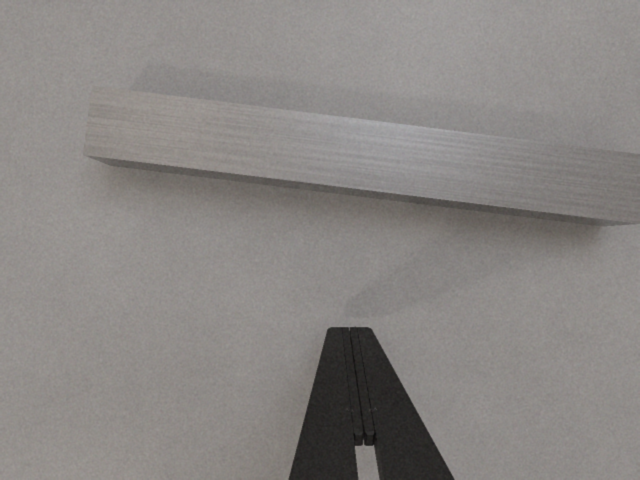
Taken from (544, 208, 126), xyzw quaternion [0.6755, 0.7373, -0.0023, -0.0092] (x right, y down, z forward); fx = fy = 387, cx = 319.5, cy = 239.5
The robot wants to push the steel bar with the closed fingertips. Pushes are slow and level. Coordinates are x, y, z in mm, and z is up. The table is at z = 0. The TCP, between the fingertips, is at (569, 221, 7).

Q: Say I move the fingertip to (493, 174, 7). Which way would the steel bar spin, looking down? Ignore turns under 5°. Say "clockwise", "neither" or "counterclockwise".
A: clockwise

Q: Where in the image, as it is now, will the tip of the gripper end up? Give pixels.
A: (220, 70)

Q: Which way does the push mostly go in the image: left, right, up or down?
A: up

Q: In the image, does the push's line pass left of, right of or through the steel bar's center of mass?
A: Left of it

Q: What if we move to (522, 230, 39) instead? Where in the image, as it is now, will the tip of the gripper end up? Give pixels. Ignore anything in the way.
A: (419, 158)

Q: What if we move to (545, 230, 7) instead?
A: (386, 254)

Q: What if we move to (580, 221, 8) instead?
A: (346, 367)
